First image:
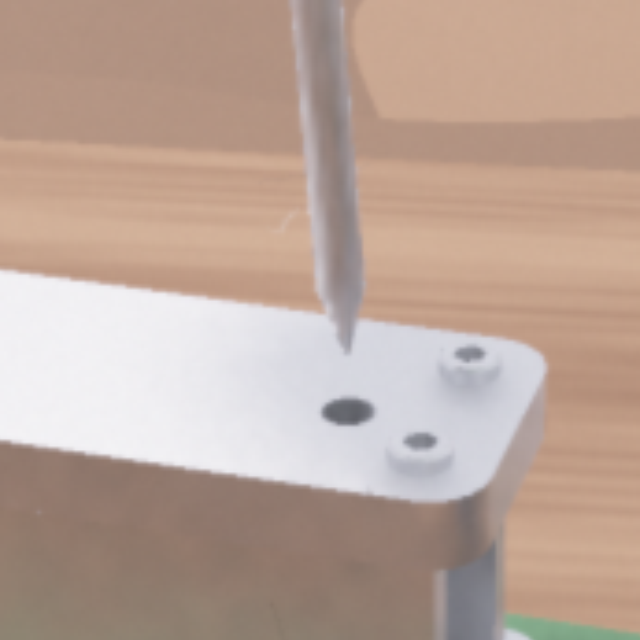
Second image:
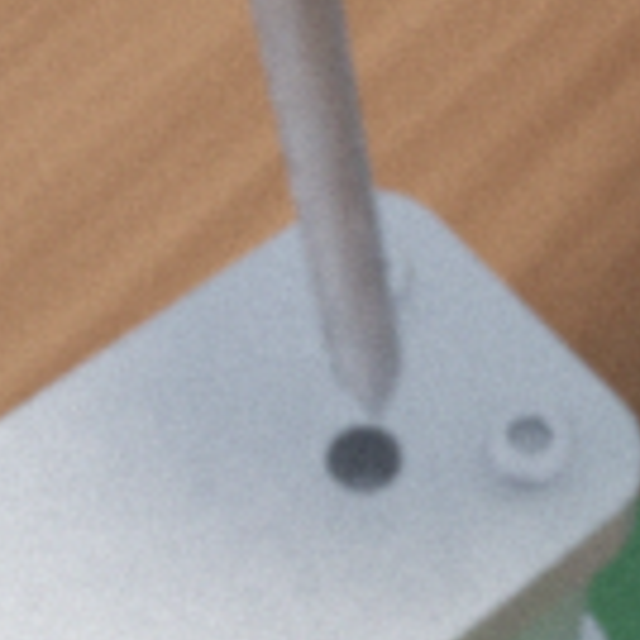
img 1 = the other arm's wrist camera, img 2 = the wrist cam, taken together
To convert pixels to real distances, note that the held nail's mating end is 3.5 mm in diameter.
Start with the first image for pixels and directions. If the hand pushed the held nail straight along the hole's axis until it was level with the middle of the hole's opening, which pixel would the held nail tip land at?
[348, 417]
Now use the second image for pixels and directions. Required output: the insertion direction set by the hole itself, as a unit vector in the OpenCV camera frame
[0.02, 0.60, 0.80]
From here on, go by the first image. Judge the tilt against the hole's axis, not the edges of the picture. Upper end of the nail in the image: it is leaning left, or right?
left
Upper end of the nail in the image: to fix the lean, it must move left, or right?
right
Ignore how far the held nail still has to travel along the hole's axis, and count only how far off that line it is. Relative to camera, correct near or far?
Far
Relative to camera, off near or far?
Near
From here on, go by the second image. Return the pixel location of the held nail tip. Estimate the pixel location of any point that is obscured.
[377, 416]
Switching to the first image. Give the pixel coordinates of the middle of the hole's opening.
[348, 411]
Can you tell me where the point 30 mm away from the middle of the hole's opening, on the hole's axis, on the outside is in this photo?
[340, 27]
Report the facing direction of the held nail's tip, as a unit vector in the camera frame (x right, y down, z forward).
[0.04, 0.89, 0.45]
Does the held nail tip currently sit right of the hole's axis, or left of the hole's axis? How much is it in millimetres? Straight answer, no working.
0 mm
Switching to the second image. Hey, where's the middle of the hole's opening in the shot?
[364, 458]
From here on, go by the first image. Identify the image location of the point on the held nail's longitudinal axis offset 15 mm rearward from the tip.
[330, 158]
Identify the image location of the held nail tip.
[346, 353]
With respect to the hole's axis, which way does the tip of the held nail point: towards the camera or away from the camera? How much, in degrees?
towards, 3 degrees
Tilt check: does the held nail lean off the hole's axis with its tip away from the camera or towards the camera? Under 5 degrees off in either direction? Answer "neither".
neither
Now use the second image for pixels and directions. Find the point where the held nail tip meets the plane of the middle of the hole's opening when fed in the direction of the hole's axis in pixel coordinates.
[378, 467]
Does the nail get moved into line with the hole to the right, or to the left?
left
